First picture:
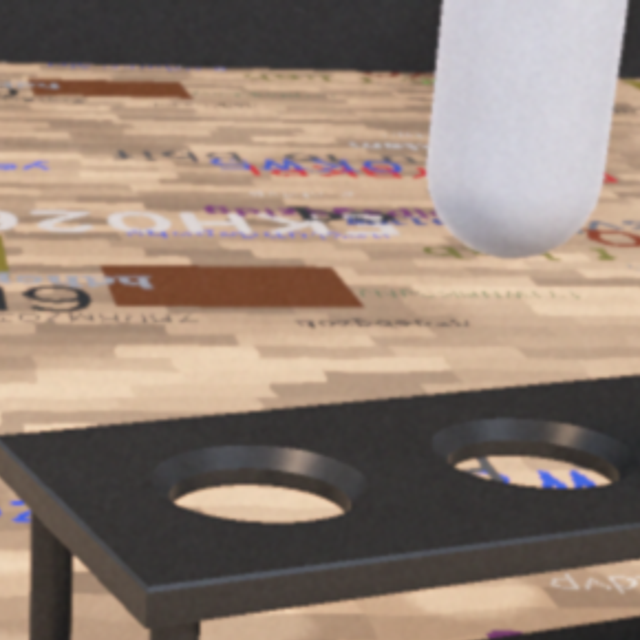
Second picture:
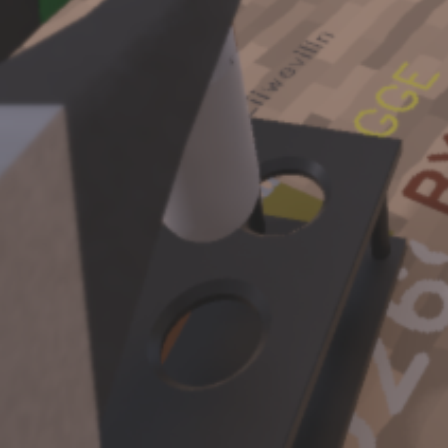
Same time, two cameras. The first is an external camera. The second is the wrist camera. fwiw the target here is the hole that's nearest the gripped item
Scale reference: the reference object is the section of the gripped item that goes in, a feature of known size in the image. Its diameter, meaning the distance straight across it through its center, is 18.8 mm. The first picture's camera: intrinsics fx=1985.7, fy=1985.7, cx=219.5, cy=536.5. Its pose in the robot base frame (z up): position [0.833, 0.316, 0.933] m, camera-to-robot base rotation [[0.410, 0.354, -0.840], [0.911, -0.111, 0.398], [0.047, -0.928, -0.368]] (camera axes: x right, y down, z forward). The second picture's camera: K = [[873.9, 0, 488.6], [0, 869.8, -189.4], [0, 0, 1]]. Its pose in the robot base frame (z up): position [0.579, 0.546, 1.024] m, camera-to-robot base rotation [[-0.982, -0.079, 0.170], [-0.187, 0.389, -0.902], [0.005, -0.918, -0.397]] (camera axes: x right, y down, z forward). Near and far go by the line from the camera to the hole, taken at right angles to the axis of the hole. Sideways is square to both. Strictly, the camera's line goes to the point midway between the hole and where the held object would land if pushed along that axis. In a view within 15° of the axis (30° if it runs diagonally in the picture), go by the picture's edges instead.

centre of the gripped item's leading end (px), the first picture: [504, 254]

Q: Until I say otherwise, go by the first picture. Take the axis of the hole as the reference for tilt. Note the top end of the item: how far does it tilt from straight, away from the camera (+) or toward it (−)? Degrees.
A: -2°

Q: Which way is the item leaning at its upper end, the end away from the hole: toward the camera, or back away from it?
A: Toward the camera
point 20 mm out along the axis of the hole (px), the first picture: [554, 279]

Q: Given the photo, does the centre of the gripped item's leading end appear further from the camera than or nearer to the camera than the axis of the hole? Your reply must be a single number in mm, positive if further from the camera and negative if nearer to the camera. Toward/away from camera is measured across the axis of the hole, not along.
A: -2.4

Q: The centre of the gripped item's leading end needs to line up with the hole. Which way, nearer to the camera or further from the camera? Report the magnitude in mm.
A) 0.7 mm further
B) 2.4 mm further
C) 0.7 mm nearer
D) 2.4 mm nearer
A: B
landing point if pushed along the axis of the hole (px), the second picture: [229, 304]
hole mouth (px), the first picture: [534, 451]
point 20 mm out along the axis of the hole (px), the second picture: [197, 259]
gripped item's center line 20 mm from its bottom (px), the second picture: [200, 143]
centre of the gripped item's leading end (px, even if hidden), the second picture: [216, 223]
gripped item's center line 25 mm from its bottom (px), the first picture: [532, 20]
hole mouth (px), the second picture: [210, 330]
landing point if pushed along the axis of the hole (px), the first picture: [484, 453]
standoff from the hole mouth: 22.9 mm
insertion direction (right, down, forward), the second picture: [-0.01, 0.92, 0.40]

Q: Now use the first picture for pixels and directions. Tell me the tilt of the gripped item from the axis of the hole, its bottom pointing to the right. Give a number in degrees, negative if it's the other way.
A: -1
